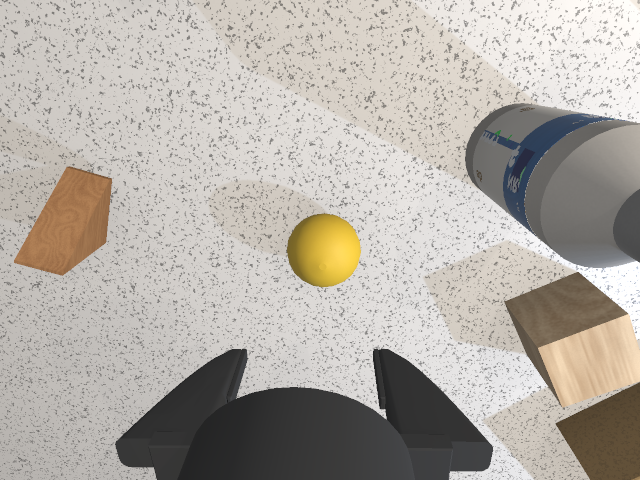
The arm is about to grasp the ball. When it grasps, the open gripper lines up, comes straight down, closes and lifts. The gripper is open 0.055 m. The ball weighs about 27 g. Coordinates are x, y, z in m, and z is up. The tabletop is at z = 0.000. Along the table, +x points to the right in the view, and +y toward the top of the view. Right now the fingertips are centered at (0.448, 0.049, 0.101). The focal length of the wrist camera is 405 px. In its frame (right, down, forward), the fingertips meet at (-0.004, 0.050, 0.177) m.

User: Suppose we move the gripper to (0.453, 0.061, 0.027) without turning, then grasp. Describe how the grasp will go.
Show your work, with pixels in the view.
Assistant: Open fingertips: (278, 257) and (371, 257)
Their height above the table: 0.027 m
Way in: clear.
The fingers overlap it by 0.017 m from their tips.
Width at the pads: 0.042 m
Once gripped, the pads press on it about 10° from head-on.
Weight: about 27 g
Center of mass: (323, 250), 0.003 m horizontally from the middle of where it's gripped
The pads can hold that.
Answer: It's held firmly, and lifts cleanly.

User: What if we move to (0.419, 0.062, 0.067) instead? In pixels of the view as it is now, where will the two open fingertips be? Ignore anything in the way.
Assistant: (200, 287) and (309, 287)

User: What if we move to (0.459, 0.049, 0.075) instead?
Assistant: (278, 320) and (389, 319)

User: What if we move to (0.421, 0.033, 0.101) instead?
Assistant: (190, 381) and (310, 381)

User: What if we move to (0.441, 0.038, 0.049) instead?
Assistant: (253, 310) and (350, 309)

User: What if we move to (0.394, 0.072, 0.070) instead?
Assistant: (147, 272) and (258, 272)

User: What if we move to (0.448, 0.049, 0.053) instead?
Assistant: (264, 296) and (365, 296)

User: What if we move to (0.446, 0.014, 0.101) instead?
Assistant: (247, 414) and (364, 415)

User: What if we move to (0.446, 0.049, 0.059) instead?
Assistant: (259, 302) and (362, 302)
